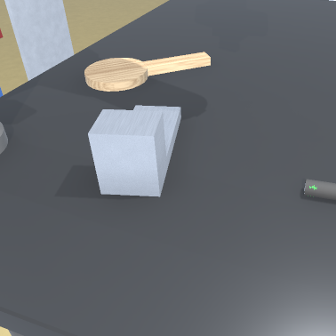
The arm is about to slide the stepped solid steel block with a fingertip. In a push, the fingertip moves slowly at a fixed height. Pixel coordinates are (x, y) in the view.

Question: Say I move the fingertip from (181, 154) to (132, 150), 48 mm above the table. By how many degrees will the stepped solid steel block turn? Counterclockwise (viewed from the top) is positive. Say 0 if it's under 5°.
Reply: -23

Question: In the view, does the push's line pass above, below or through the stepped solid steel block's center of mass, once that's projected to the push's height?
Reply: Below it

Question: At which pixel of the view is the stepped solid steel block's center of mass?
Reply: (138, 145)

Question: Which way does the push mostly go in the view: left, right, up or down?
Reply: left
